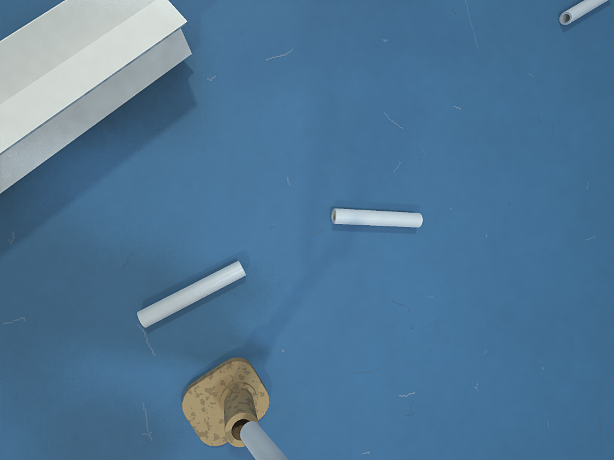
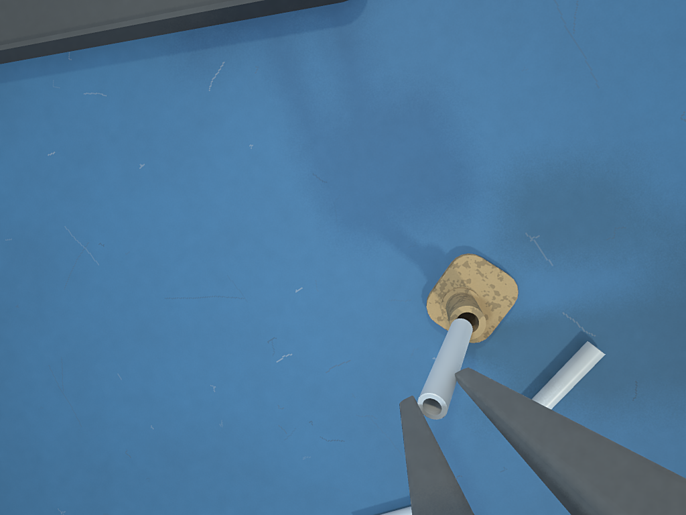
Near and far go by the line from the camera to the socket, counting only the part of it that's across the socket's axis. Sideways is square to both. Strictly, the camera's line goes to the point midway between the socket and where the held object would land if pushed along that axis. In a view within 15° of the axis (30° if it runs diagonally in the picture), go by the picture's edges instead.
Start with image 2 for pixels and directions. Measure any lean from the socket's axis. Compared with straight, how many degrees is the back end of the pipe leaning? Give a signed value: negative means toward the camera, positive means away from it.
+4°
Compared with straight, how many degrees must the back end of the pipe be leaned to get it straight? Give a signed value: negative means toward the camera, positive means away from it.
-4°
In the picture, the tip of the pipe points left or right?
right
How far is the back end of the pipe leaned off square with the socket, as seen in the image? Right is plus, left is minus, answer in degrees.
-16°
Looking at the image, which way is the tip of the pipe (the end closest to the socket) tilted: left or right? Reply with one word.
right
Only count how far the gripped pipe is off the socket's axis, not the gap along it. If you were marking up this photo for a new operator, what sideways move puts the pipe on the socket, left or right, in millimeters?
Right, 2.9 mm
